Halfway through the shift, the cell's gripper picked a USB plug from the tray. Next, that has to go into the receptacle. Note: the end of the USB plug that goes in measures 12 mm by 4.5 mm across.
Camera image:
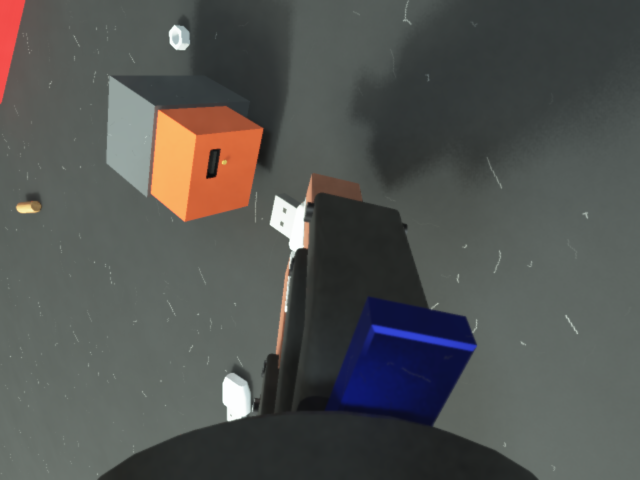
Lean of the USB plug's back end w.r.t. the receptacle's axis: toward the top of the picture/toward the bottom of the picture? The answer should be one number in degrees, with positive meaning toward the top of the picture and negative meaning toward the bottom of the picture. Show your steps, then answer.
Tip at (277, 208)
10 mm back along its center line: (296, 221)
If it were straight, that would be at (296, 222)
The difference has a component of 0.6 px toward the top of the picture
At about 2.91 px/mm, that's 0.6 / 2.91 = 0.2 mm
Its back end leans asin(0.2 / 10) = 1° that way, so its tip points toward the bottom of the picture
So: 1
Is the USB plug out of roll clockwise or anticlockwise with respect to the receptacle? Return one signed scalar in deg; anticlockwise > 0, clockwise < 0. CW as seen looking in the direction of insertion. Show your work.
Across its tip, its midline runs from (274, 223) to (280, 193)
Matched to the receptacle, that would run from (274, 223) to (280, 193)
So it's rolled about 0°
So: 0
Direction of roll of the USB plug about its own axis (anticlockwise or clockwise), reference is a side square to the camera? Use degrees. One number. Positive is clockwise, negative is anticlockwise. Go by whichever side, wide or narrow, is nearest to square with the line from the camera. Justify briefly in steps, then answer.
Across its tip, its midline runs from (274, 223) to (280, 193)
Square to the camera, that would run from (267, 222) to (286, 194)
So it's rolled about 34° anticlockwise
So: -34
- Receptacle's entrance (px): (213, 163)
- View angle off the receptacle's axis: 46 degrees
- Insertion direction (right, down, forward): [-0.72, -0.50, 0.48]
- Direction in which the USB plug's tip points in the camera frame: [-0.72, -0.47, 0.52]
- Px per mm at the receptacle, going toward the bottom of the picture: 2.6
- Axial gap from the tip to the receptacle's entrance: 37.3 mm
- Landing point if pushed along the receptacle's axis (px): (212, 163)
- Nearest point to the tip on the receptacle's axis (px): (277, 208)
